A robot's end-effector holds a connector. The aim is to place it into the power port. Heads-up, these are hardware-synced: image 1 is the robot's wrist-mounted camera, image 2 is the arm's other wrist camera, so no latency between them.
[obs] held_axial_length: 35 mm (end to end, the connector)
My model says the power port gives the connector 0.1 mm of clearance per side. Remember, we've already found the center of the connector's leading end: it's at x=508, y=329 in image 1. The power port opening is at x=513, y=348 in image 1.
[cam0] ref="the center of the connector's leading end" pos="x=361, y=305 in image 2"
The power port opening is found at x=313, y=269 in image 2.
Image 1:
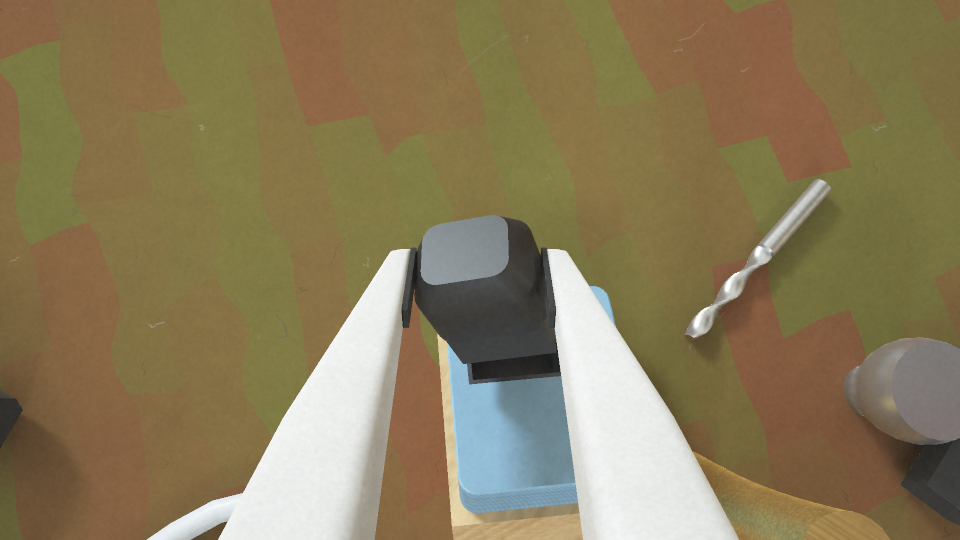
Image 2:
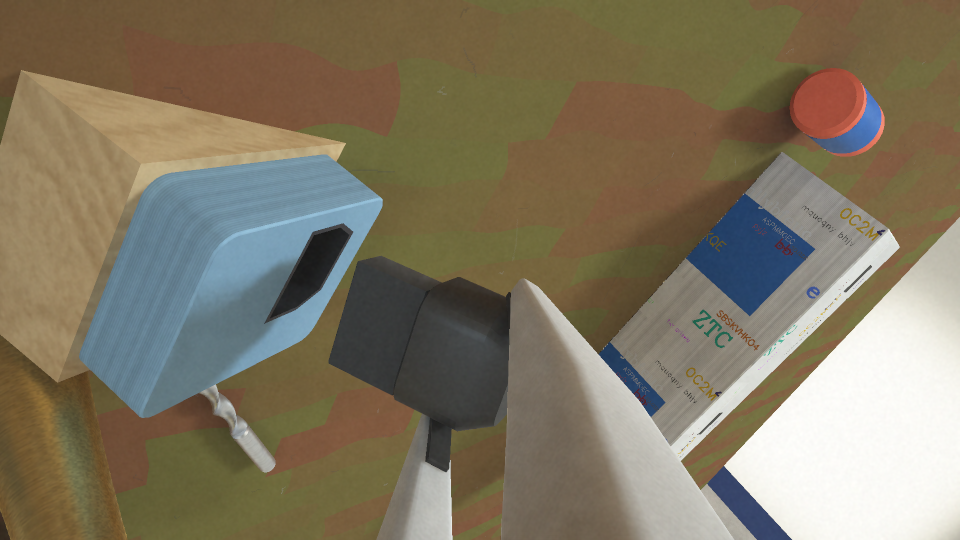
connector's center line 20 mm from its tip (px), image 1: x=485, y=287
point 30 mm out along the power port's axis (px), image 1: x=519, y=285
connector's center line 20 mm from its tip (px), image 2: x=447, y=346
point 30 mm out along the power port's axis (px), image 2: x=421, y=360
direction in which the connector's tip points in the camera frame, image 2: [-0.88, -0.38, 0.28]
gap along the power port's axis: 13.8 mm
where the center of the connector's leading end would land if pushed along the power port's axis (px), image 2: x=312, y=264
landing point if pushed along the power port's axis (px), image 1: x=506, y=355
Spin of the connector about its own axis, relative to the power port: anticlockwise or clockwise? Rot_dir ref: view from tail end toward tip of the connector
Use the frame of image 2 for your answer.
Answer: clockwise
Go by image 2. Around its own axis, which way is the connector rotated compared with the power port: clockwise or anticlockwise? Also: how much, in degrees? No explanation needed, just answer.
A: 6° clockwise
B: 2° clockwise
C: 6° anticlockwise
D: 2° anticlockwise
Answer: A
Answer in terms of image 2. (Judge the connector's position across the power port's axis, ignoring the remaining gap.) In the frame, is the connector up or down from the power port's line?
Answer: It's up from the line in the frame.
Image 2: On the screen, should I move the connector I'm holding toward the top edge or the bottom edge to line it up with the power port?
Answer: bottom
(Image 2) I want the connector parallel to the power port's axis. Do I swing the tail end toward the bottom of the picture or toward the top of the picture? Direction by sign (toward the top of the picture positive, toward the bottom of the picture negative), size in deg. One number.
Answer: -14
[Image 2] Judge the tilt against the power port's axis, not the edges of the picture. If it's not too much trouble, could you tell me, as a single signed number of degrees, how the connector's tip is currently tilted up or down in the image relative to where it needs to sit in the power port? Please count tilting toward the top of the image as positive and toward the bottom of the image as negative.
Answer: -14°
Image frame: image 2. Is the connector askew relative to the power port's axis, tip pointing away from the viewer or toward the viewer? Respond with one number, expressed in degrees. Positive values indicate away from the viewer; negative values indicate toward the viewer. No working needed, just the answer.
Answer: 9
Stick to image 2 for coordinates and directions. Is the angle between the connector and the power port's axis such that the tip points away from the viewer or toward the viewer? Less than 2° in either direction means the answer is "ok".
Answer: away
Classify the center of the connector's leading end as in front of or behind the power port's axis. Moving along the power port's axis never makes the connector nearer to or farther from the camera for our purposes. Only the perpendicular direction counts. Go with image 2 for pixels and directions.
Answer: in front
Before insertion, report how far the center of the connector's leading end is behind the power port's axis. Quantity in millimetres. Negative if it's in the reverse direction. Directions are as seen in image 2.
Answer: -2.7
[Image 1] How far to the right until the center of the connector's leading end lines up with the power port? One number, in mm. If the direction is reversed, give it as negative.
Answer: 1.7
